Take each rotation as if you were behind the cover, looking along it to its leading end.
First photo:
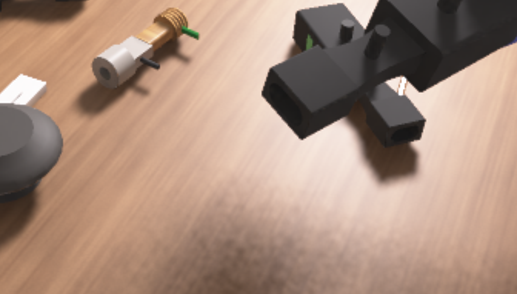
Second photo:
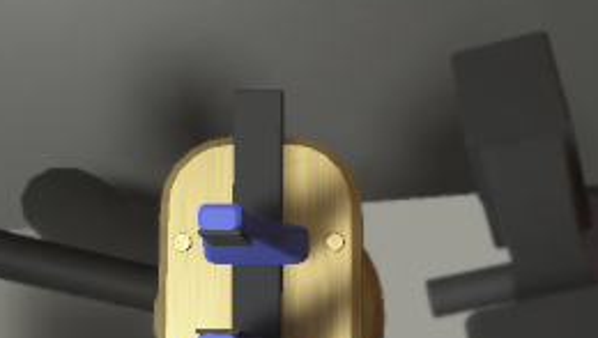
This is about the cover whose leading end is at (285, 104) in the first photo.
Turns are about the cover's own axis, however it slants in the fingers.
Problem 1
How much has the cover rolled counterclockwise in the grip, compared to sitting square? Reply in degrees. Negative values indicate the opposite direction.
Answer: 16
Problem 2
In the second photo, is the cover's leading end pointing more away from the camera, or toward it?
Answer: away
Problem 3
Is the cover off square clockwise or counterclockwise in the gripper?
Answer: counterclockwise
